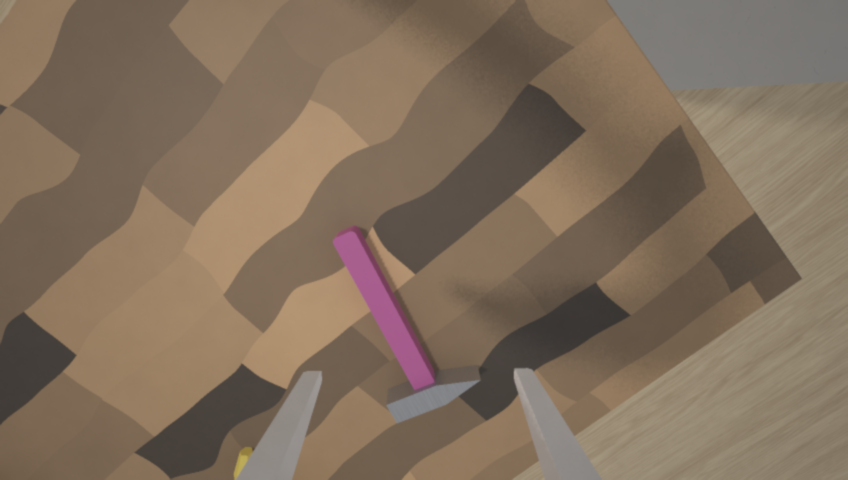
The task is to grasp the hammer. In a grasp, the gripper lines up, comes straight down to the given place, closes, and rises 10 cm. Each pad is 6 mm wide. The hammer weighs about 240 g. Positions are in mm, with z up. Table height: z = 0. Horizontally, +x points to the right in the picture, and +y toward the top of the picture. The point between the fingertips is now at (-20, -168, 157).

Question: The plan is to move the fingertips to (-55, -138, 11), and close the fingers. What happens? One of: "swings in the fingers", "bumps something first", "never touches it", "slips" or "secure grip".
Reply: never touches it

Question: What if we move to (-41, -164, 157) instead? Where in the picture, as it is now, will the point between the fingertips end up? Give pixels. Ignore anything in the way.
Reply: (367, 366)

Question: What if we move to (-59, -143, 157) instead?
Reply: (322, 323)

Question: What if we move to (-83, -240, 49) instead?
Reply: (332, 367)

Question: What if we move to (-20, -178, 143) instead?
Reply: (418, 374)

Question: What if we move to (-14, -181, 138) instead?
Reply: (429, 372)

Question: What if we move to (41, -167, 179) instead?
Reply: (578, 406)

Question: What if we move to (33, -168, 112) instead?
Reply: (517, 320)
